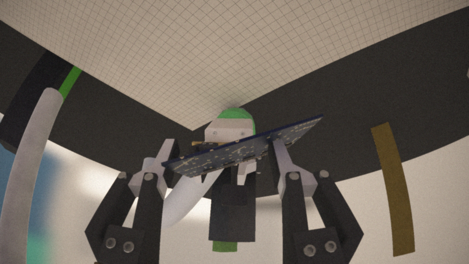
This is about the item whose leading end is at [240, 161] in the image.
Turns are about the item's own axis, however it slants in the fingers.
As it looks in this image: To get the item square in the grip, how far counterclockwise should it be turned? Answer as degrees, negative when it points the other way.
-17
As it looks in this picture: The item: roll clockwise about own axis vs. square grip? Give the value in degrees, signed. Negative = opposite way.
-17
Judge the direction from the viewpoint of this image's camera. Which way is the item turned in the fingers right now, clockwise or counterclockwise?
Counterclockwise
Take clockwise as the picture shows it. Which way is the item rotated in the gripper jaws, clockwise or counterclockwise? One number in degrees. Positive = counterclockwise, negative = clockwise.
17
